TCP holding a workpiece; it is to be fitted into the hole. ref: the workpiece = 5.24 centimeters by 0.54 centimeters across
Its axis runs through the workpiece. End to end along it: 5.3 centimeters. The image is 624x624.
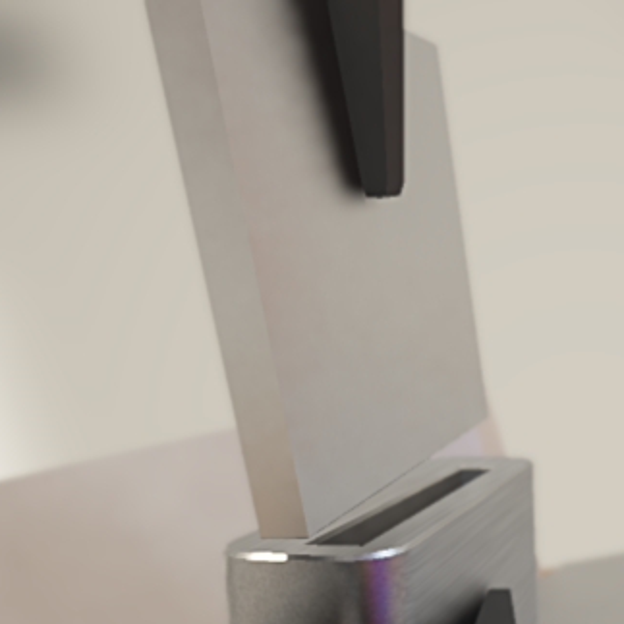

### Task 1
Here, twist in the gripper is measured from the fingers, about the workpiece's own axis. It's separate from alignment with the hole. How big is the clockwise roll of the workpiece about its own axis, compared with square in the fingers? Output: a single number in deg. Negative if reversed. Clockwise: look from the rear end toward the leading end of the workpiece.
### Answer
0.0
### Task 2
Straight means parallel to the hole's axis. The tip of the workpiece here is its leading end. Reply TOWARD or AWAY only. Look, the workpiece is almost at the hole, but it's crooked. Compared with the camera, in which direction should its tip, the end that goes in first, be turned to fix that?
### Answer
TOWARD
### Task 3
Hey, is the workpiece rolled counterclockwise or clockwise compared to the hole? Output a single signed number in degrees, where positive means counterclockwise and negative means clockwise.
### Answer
-4.3
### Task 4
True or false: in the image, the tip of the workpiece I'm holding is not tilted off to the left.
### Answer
True
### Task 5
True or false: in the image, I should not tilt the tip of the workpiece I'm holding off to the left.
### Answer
False
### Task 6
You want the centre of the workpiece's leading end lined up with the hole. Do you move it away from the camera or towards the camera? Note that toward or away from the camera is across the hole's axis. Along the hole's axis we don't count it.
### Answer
away
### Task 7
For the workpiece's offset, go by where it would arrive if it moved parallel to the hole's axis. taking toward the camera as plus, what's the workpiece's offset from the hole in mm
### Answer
+6 mm
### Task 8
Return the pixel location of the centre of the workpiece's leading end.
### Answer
(400, 465)
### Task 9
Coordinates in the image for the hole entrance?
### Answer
(422, 496)
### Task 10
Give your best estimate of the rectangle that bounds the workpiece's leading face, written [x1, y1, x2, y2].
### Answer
[260, 418, 489, 540]
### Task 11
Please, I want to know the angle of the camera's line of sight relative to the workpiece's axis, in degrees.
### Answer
76.7°
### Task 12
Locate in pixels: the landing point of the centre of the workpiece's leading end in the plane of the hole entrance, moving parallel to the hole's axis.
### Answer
(402, 506)
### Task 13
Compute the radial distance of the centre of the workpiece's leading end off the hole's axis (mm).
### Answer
7 mm
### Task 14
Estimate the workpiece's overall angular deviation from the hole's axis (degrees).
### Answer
7.9°
